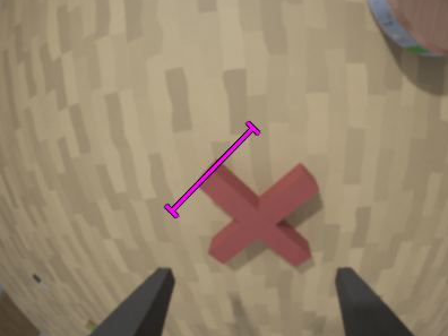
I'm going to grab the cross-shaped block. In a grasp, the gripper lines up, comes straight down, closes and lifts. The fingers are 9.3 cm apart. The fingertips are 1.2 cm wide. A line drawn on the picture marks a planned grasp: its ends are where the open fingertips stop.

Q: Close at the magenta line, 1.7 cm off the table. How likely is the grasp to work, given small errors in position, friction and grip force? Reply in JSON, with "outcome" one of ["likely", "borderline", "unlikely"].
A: {"outcome": "likely"}
